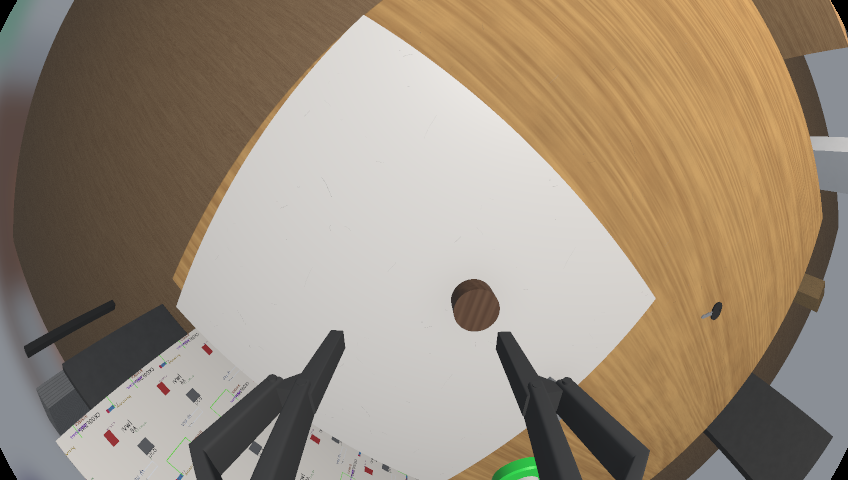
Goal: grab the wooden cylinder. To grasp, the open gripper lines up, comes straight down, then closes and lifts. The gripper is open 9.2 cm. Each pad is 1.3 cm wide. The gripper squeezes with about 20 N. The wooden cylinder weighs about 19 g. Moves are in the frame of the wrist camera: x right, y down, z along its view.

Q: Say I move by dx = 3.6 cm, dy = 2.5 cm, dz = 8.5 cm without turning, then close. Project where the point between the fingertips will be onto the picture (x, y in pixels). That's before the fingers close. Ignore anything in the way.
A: (462, 336)

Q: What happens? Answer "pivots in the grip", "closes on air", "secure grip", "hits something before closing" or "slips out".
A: closes on air
